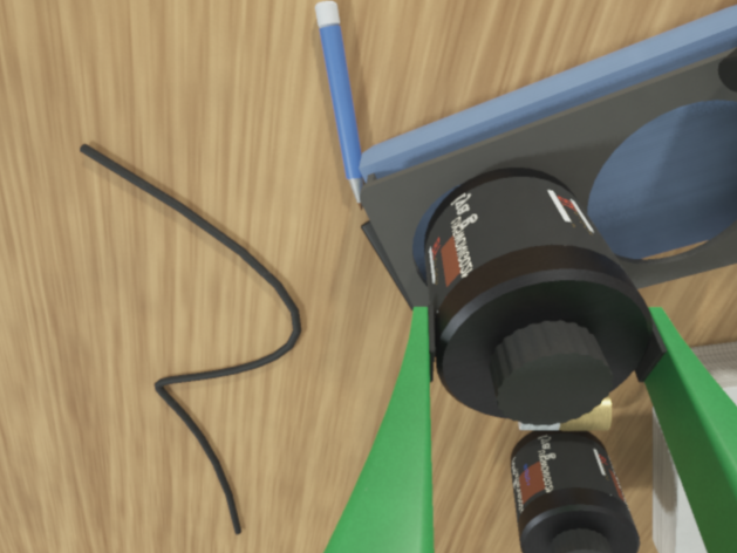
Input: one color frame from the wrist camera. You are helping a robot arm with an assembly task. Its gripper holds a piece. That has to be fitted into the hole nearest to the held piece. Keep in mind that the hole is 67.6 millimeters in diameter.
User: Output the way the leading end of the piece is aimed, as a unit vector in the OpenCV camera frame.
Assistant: [-0.03, -0.66, 0.75]
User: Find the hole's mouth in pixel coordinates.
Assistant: (491, 249)
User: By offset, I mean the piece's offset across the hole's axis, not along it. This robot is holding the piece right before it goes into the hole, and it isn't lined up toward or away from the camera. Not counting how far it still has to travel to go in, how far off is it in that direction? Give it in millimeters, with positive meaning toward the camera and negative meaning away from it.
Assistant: +7 mm
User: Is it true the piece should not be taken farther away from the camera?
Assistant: No
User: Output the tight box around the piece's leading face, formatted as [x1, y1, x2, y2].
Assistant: [428, 170, 576, 297]
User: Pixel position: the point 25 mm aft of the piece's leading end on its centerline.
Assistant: (514, 277)
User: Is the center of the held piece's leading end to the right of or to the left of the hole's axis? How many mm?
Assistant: 5 mm right
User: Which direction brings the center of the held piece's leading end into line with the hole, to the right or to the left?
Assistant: Left
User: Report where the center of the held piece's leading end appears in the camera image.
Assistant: (501, 240)
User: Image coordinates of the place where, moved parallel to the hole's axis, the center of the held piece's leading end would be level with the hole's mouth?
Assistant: (499, 234)
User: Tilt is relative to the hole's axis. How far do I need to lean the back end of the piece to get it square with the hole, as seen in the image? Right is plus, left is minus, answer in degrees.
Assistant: -2°
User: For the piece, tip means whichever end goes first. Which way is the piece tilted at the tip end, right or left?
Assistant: Left
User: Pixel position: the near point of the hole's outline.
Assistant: (473, 179)
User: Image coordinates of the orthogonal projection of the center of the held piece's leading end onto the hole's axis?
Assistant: (493, 256)
